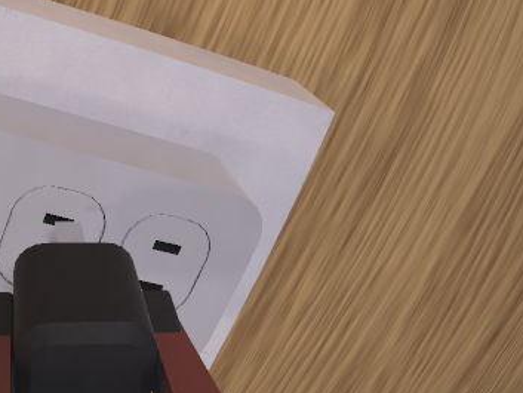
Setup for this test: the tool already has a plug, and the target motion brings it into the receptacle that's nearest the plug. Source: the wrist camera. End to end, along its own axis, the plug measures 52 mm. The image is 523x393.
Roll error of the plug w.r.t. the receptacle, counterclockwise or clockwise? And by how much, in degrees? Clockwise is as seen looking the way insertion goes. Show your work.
Across its tip, its midline runs from [53, 247] to [79, 247]
Matched to the receptacle, that would run from [54, 243] to [79, 250]
So it's rolled about 17° counterclockwise
Final answer: 17° counterclockwise
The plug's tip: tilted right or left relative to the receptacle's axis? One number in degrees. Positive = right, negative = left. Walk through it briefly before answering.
Tip at [66, 247]
50 mm back along its center line: [85, 377]
If it were straight, that would be at [99, 380]
The difference has a component of 13.2 px left
At about 5.38 px/mm, that's 13.2 / 5.38 = 2.5 mm
Its tail end leans asin(2.5 / 50) = 3° that way, so its tip points right
Final answer: 3
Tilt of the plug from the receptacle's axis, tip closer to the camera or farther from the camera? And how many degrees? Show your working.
Tip at [66, 247]
50 mm back along its center line: [85, 377]
If it were straight, that would be at [99, 380]
The difference has a component of 5.8 px closer to the camera
At about 3.98 px/mm, that's 5.8 / 3.98 = 1.5 mm
Its tail end leans asin(1.5 / 50) = 2° that way, so its tip points farther from the camera
Final answer: 2° farther
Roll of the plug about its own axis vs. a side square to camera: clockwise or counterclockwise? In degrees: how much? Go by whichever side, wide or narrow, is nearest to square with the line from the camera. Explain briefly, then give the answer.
Across its tip, its midline runs from [53, 247] to [79, 247]
Square to the camera, that would run from [54, 249] to [79, 245]
So it's rolled about 9° clockwise
Final answer: 9° clockwise
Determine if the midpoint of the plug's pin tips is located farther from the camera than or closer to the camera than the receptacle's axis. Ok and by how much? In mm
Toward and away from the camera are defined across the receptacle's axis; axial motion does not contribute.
3.3 mm closer
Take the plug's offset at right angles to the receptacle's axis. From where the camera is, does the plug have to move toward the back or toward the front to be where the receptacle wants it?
back
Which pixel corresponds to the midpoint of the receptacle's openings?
[50, 242]
